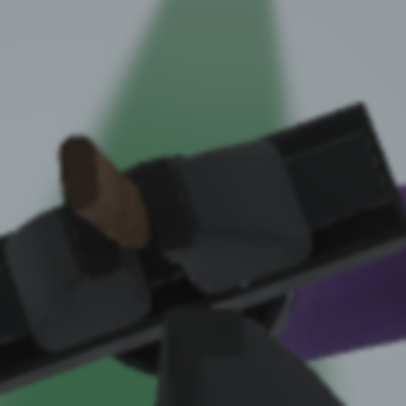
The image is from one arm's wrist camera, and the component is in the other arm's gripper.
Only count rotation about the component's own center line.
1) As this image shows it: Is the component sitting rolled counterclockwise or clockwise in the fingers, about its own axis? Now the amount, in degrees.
Clockwise, 15°
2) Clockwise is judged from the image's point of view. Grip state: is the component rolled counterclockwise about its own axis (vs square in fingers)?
No
